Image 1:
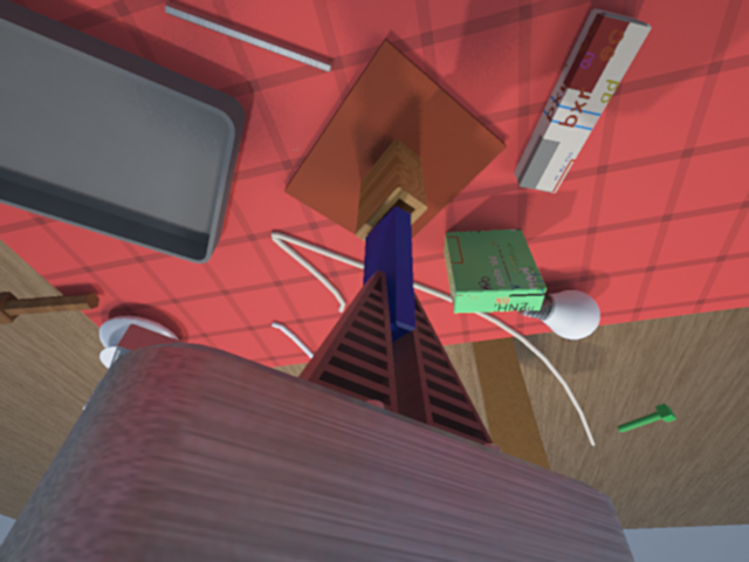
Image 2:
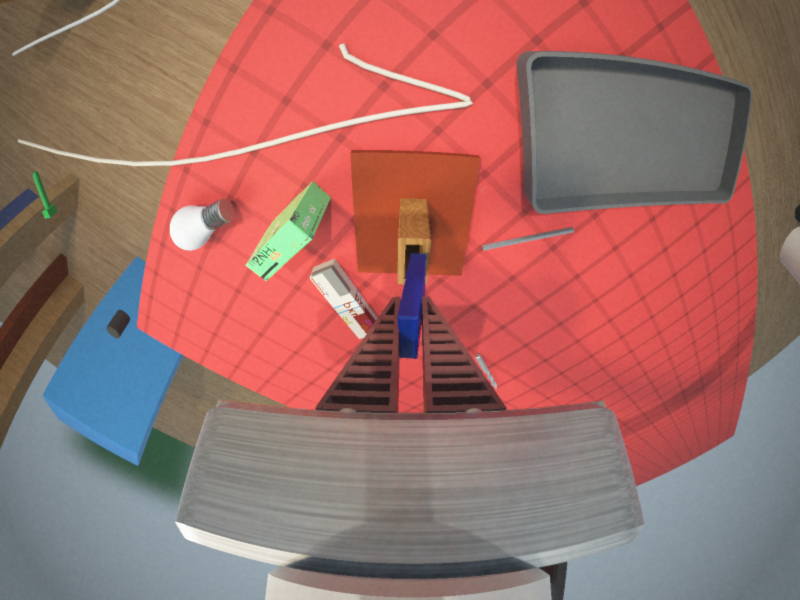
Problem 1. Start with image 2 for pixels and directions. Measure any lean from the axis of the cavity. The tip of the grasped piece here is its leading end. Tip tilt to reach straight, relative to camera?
9° toward the camera.

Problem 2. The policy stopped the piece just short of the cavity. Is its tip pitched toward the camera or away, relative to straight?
Its tip is pitched away from the camera.

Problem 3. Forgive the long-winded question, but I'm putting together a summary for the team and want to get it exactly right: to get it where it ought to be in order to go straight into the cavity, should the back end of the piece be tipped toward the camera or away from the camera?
Away

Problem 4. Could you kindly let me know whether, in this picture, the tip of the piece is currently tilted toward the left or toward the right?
The tip is tilted toward the right.

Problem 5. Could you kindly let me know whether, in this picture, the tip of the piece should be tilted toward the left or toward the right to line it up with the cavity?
The tip should be tilted toward the left.

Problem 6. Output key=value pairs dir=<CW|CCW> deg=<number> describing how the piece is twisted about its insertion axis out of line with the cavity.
dir=CCW deg=3

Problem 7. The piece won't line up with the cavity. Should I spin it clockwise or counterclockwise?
Spin it 3° clockwise.

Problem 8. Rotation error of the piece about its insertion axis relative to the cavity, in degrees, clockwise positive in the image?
-3

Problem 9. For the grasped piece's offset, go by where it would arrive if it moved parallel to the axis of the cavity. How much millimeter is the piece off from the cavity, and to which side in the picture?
2.6 mm to the right

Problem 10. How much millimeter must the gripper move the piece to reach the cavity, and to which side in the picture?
2.6 mm to the left

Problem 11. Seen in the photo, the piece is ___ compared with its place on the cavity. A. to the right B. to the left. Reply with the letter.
A

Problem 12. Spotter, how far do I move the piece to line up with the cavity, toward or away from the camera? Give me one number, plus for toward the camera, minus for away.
+1.5 mm

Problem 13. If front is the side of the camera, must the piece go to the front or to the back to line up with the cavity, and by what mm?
To the front, 1.5 mm.

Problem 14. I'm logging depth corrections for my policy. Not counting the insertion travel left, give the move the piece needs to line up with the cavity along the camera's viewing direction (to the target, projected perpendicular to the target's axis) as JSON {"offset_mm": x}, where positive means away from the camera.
{"offset_mm": -1.5}
